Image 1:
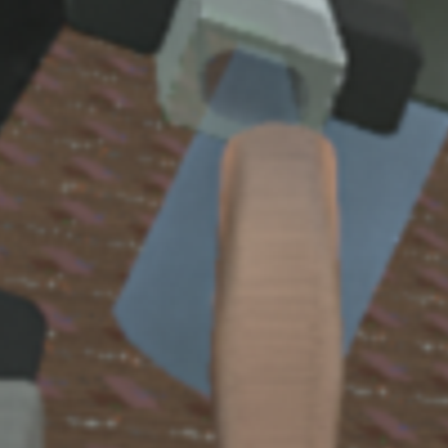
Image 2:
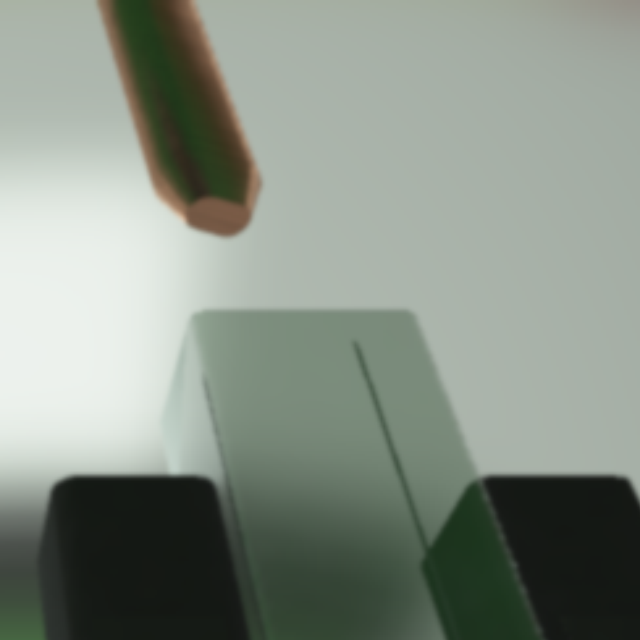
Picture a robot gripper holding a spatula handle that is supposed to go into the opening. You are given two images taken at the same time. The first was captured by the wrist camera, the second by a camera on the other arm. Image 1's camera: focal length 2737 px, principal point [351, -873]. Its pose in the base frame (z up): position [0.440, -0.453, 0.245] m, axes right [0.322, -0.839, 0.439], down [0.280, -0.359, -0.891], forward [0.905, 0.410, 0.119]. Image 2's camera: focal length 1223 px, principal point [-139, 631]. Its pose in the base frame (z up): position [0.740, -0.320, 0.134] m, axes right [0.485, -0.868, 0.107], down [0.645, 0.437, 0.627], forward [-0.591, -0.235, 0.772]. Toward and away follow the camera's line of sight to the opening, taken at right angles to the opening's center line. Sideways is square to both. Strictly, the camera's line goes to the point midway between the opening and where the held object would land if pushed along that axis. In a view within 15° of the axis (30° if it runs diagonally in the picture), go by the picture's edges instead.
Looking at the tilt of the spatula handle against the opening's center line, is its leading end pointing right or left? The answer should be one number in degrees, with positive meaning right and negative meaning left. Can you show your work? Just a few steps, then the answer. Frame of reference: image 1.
Leading end at [279, 142]
50 mm back along its center line: [275, 431]
If it were straight, that would be at [337, 410]
The difference has a component of 65.2 px left
At about 14.94 px/mm, that's 65.2 / 14.94 = 4.4 mm
Its rear end leans asin(4.4 / 50) = 5° that way, so its leading end points right
Answer: +5

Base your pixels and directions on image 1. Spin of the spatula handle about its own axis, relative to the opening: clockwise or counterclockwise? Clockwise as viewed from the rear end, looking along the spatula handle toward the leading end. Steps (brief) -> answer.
Across its leading end, its midline runs from [246, 142] to [312, 142]
Matched to the opening, that would run from [248, 131] to [310, 153]
So it's rolled about 20° counterclockwise
Answer: counterclockwise

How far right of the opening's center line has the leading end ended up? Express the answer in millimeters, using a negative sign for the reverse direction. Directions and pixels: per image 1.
+1.2

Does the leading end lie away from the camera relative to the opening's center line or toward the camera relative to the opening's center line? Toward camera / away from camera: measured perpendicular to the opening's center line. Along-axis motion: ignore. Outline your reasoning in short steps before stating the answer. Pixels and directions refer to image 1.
Image 1: leading end at [279, 142], opening at [254, 91]
Image 2: leading end at [218, 217], opening at [281, 369]
Let g be the gap along the axis, d the offset away from image 1's camera, and s the offset to the right in image 1
s ≈ 1.2 mm
In image 1 it looks 4.5 mm out along the axis: 0.33 g + 0.94 d - 0.01 s = 4.5
In image 2 it looks 13.0 mm out along the axis: 0.72 g + 0.36 d - 0.6 s = 13.0
Solving: g = 20.2 mm, d = -2.3 mm
Answer: toward
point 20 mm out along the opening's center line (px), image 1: [270, 171]
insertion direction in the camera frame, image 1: [-0.11, 0.01, 0.99]
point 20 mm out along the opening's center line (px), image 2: [230, 192]
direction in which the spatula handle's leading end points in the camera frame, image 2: [0.07, 0.84, -0.53]
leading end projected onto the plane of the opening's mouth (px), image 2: [267, 397]
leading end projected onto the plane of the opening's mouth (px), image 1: [261, 63]

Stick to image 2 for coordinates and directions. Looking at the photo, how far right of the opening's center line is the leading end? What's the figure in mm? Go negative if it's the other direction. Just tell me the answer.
-1.4

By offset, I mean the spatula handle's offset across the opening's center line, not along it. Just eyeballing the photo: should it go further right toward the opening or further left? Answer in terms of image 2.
It should go further right.
